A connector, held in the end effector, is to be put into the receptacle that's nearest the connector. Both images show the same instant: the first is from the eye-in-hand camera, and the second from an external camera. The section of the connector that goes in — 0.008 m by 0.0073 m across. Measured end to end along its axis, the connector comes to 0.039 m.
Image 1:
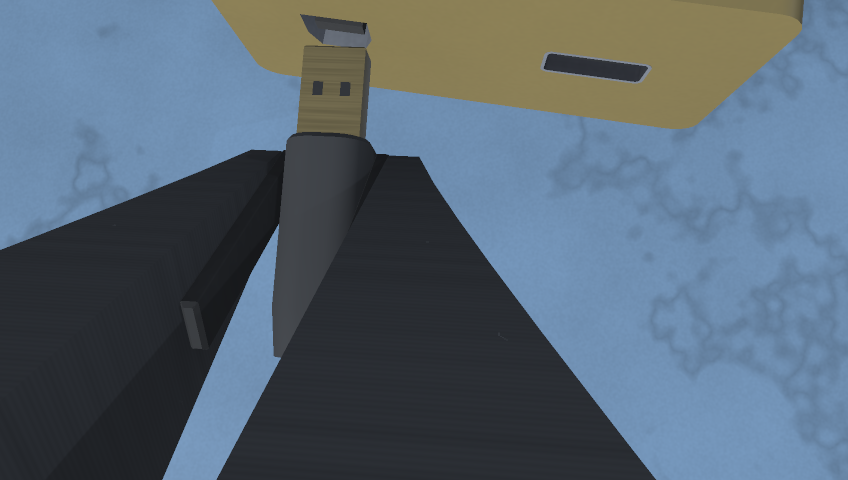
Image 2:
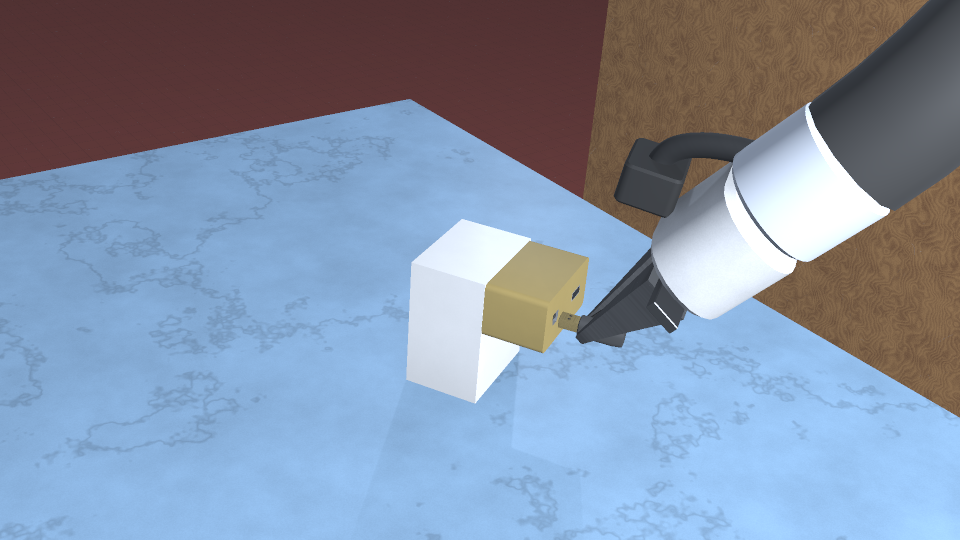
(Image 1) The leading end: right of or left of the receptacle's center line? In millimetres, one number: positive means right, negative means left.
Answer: +0.8
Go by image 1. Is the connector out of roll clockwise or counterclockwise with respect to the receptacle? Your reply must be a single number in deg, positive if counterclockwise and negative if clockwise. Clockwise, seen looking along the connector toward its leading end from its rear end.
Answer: +1
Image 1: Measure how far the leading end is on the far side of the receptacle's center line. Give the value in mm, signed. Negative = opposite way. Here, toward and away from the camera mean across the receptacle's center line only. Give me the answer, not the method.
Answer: +0.6
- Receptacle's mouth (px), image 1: (338, 33)
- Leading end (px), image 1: (340, 56)
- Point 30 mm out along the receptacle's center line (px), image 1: (294, 255)
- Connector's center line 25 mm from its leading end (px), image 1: (325, 243)
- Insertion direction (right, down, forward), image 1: [0.16, -0.97, 0.15]
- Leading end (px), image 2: (559, 319)
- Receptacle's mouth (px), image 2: (555, 317)
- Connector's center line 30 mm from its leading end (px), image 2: (608, 333)
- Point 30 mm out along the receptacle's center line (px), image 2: (602, 332)
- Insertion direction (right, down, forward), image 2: [-0.90, -0.27, 0.34]
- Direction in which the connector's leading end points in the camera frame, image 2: [-0.93, -0.26, 0.24]
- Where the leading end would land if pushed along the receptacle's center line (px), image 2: (555, 318)
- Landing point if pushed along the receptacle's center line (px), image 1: (344, 36)
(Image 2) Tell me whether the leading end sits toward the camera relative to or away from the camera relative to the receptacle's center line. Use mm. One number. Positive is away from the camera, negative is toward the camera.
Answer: +1.0
